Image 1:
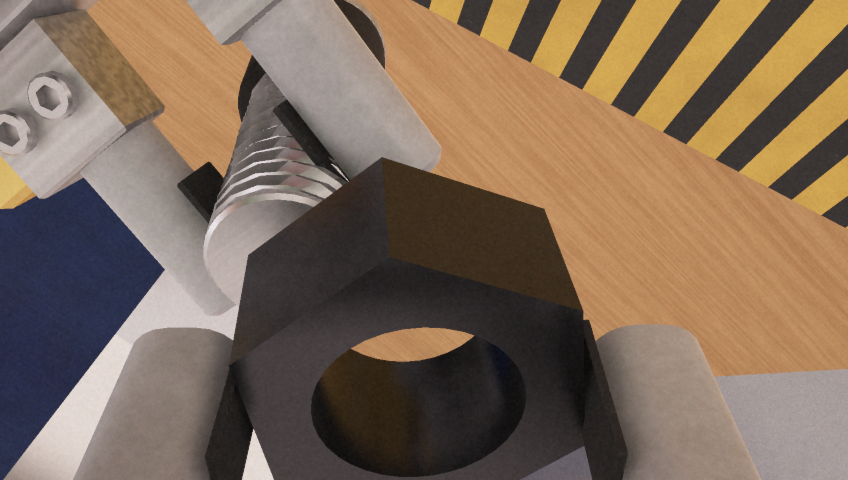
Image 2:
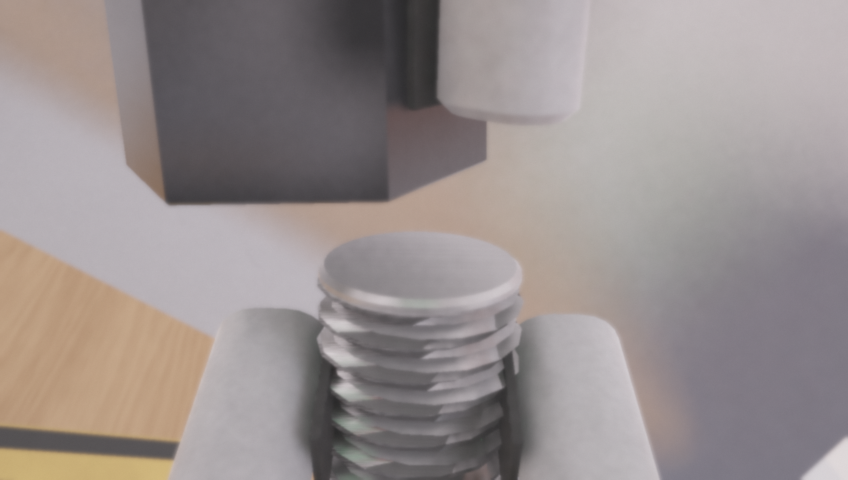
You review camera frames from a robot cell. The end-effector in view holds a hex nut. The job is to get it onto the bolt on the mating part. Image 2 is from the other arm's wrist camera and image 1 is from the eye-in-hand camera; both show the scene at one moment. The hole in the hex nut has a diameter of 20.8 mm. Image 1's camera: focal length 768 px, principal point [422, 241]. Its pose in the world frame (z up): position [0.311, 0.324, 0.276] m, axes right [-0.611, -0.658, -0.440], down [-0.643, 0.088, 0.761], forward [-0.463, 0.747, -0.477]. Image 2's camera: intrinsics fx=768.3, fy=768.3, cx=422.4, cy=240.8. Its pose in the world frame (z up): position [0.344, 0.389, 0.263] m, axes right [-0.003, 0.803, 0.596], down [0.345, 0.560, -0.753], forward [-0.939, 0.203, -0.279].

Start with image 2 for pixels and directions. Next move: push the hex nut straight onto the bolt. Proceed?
No. Swing the hex nut's rear end 2° right, pivoting on its leading end. Move the hex nut 11.1 mm right and 10.0 mm to the near side. Then slide it straight on.
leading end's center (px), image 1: [408, 295]
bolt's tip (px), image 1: [283, 262]
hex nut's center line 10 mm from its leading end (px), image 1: [414, 357]
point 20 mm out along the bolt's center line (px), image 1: [260, 384]
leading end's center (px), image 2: [306, 165]
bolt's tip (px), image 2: [420, 261]
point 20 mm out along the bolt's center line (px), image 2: [425, 43]
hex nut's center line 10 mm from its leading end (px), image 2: [300, 65]
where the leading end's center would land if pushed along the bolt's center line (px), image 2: [308, 229]
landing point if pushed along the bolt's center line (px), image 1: [406, 259]
